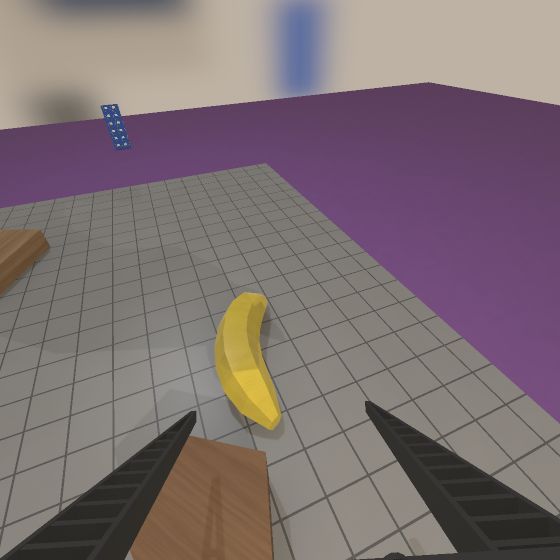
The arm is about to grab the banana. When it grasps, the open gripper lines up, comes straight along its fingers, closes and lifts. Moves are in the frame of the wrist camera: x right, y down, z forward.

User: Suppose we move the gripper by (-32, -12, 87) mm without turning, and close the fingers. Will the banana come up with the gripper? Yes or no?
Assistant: Yes

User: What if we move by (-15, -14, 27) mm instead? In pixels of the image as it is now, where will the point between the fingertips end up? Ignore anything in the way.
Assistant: (254, 365)

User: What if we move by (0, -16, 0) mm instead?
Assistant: (280, 376)

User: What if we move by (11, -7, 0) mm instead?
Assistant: (305, 396)

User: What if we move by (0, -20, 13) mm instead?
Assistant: (281, 361)
